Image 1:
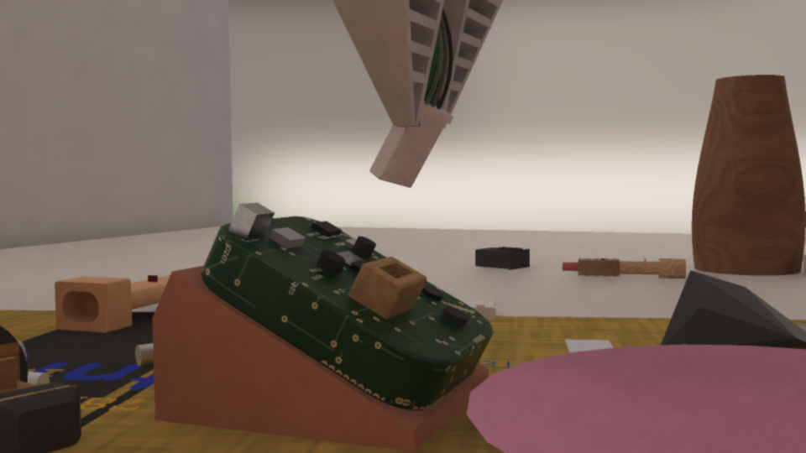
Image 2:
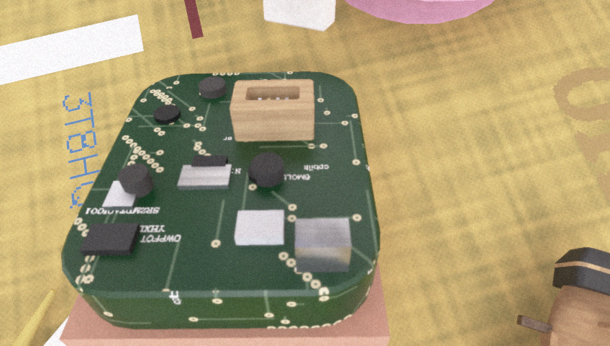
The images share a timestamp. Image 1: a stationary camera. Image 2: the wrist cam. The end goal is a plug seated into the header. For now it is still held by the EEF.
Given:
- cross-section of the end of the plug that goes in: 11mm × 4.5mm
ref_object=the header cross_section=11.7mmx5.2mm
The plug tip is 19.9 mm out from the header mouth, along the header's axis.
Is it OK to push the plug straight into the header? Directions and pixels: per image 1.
No. Swing the plug's back end 3° left and 2° away from the camera, pivoting on its leading end. Turn it 25° counterclockwise, as seen from its back end. Move the plug 10.6 mm right and 3.1 mm away from the camera. Then slide it straight in.
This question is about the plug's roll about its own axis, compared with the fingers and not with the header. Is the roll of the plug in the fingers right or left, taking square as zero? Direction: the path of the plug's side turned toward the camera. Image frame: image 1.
Left
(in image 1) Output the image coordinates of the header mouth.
[396, 270]
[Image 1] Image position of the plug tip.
[390, 180]
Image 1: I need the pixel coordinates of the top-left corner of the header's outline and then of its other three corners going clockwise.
[378, 267], [396, 262], [414, 272], [396, 278]
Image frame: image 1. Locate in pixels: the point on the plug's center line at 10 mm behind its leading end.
[410, 142]
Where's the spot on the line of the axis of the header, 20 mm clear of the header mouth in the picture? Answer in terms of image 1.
[432, 196]
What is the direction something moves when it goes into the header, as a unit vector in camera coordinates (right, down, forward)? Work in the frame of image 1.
[-0.42, 0.88, 0.22]
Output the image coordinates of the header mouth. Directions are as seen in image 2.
[272, 92]
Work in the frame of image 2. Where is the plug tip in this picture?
[299, 21]
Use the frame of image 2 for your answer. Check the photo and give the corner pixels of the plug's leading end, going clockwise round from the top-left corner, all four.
[263, 20], [276, 11], [335, 22], [324, 32]
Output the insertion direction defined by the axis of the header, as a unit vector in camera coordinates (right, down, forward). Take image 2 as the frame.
[0.02, 0.70, 0.71]
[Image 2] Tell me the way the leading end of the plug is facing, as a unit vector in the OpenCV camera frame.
[0.00, 0.74, 0.67]
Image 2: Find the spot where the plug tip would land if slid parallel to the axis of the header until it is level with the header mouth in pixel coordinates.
[301, 118]
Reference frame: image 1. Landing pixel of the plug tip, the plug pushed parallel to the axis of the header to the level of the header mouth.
[355, 254]
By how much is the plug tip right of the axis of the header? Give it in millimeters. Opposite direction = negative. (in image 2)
5.7
